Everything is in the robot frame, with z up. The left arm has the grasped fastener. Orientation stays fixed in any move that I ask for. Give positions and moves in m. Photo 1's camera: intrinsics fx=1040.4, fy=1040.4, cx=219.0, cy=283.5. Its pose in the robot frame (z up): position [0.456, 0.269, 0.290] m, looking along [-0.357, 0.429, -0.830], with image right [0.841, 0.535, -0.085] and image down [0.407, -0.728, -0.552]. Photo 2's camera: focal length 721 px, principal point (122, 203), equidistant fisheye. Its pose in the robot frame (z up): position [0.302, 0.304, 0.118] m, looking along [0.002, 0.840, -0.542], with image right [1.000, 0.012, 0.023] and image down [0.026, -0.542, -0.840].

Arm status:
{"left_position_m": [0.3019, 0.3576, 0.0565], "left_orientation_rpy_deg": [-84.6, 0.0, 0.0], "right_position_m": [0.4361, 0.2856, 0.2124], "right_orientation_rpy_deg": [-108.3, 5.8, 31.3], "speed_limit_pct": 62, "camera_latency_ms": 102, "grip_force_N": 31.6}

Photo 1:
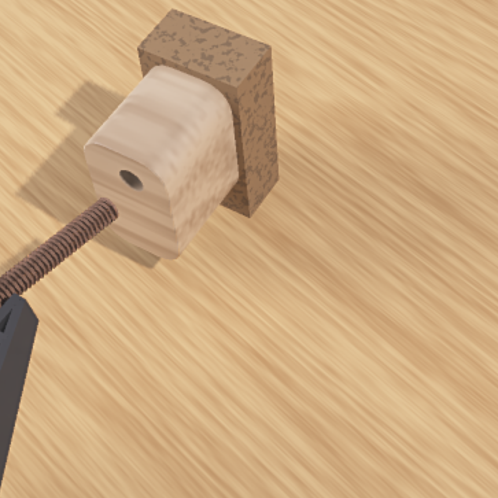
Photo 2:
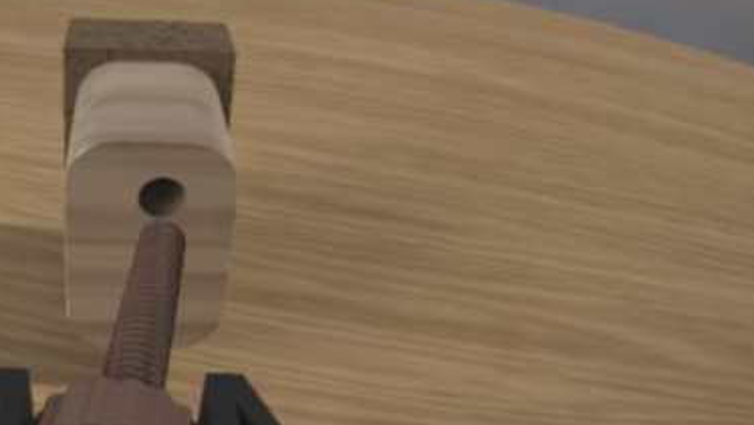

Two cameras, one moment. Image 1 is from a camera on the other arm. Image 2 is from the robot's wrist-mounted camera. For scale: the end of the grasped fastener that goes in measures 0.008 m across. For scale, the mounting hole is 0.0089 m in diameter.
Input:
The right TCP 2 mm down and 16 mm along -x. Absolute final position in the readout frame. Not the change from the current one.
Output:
[0.4201, 0.2856, 0.2104]
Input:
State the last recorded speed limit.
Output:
62%
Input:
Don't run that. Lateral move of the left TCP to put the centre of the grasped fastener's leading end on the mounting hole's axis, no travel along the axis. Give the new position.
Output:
[0.3022, 0.3576, 0.0574]
